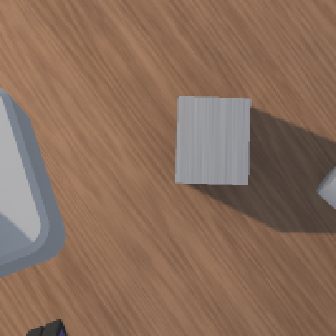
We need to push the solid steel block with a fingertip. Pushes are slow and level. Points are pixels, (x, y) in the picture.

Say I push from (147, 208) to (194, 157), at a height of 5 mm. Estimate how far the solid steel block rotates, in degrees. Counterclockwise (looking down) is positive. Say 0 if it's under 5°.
0
